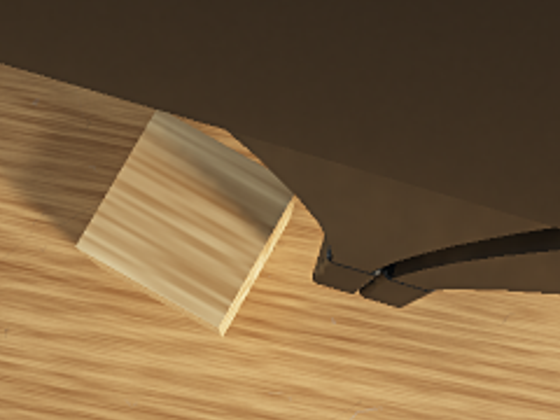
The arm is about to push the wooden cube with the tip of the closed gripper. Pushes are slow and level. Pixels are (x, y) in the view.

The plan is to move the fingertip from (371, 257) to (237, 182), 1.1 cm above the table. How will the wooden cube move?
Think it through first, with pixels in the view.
In the view, it goes mostly left.
The center of mass is at (192, 231). Projected to the push's height, it's at (193, 235).
The push's line passes above the center of mass.
Pushing left, above the center of mass, turns it counterclockwise.
Answer: It slides, and turns counterclockwise by about 40° (seen from above).
